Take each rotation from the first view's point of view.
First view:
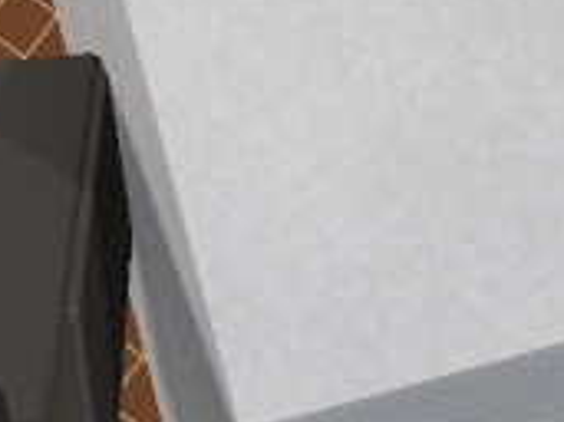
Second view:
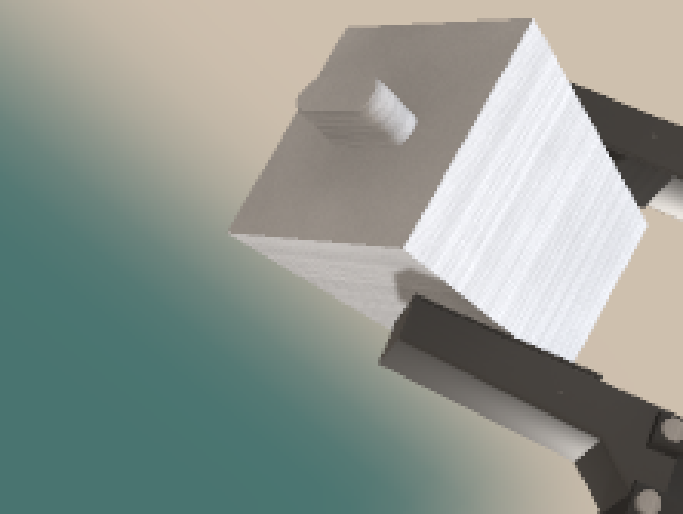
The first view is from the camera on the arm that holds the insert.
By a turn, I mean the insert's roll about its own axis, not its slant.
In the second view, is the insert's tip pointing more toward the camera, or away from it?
Toward
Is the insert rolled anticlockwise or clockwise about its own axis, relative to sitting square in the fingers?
Anticlockwise
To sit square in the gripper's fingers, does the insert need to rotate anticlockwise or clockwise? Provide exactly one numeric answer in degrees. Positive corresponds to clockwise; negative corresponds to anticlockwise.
11
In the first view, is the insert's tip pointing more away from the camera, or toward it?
Away
